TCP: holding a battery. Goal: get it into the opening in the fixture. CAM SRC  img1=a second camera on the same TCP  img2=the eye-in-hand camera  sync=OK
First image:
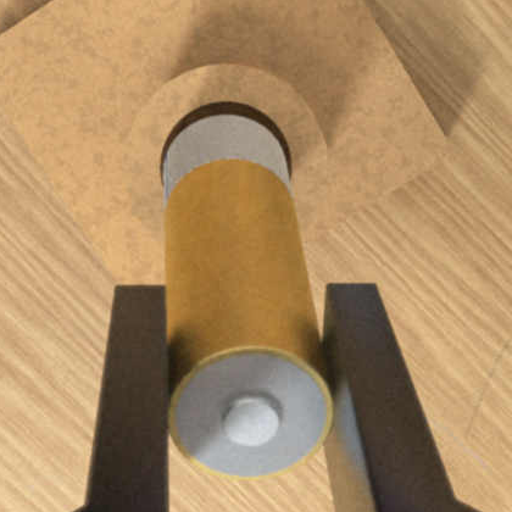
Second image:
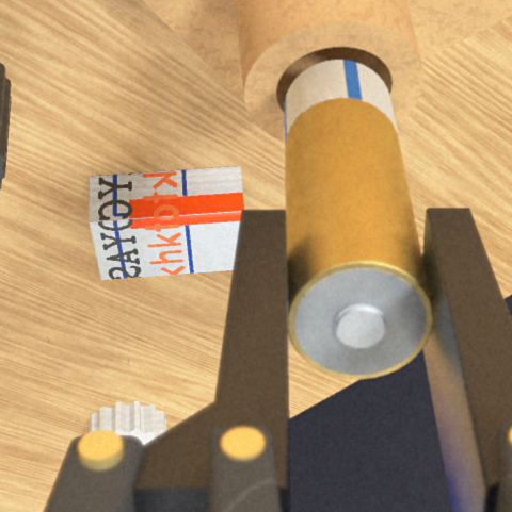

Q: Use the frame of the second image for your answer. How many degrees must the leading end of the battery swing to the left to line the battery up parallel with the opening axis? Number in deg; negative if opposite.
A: 2

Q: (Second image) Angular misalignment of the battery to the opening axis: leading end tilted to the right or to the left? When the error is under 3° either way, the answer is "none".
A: none

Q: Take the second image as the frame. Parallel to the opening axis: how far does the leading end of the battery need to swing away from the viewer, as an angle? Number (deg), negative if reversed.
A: -21
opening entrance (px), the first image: [225, 167]
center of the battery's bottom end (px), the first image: [224, 170]
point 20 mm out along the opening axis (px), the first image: [221, 179]
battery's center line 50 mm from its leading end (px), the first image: [241, 330]
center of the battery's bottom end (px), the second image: [337, 108]
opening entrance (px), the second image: [334, 89]
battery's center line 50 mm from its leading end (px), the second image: [352, 247]
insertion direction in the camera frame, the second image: [-0.11, -0.78, 0.61]
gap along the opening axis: 5.2 mm
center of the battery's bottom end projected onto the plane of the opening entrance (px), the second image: [334, 89]
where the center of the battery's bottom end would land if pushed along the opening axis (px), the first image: [225, 167]

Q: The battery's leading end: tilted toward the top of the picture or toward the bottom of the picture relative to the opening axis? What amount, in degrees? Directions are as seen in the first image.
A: up, 21°

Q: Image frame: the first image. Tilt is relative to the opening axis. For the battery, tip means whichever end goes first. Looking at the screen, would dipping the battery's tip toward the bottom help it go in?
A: Yes

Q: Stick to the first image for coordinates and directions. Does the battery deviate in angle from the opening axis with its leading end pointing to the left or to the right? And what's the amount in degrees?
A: left, 5°

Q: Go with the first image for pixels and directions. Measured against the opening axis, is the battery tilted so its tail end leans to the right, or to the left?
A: right
